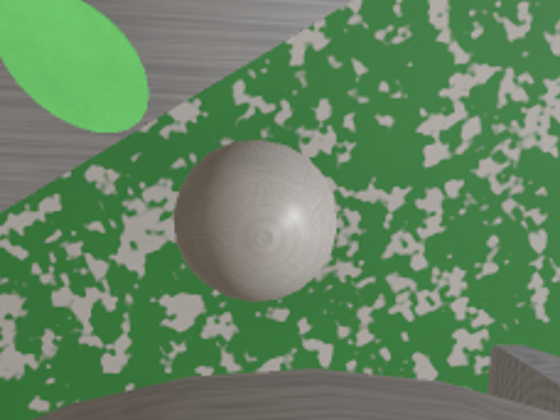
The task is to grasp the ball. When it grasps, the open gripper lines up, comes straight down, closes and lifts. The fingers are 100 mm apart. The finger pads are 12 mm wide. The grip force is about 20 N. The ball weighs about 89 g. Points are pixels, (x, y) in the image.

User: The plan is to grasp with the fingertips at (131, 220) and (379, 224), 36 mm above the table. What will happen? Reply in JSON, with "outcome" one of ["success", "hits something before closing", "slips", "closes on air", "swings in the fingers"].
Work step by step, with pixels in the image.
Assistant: Way in: clear.
The fingers overlap it by 29 mm from their tips.
Width at the pads: 65 mm
Once gripped, the pads press on it about 10° from head-on.
Weight: about 89 g
Center of mass: (254, 220), 0 mm horizontally from the middle of where it's gripped
The pads can hold that.
Answer: {"outcome": "success"}
